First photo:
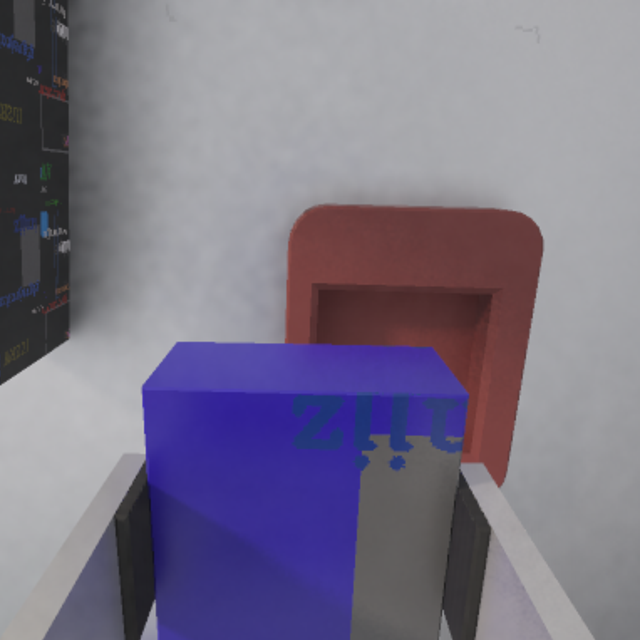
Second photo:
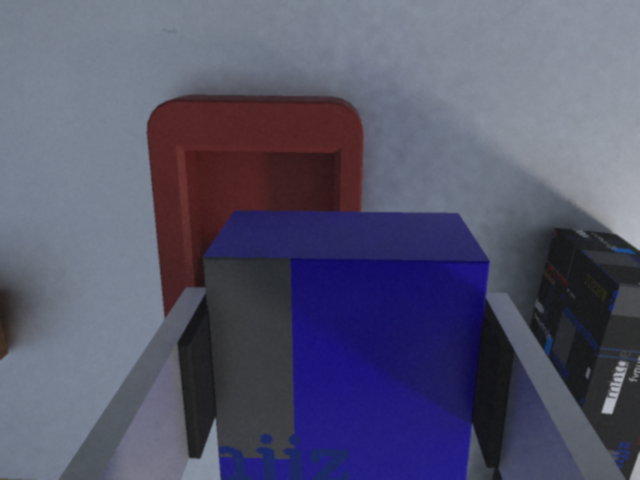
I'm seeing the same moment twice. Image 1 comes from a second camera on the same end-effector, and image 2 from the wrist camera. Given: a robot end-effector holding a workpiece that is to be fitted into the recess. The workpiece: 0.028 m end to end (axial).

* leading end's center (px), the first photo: (300, 459)
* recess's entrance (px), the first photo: (398, 376)
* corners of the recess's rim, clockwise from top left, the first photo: (318, 290), (494, 295), (472, 456), (311, 450)
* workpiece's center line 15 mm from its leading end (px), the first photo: (300, 495)
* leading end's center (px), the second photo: (344, 311)
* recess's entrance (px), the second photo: (260, 225)
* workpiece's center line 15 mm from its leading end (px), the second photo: (343, 345)
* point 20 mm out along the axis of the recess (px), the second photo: (250, 246)
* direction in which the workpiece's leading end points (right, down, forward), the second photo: [0.05, -0.33, 0.94]
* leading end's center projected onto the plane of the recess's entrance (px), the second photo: (345, 228)
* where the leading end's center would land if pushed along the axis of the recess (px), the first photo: (301, 372)

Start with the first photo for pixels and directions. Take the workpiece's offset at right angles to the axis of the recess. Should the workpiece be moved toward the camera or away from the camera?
away from the camera

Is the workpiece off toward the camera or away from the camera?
toward the camera

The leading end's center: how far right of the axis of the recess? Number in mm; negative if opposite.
-26.5

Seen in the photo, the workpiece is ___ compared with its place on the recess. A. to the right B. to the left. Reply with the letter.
B
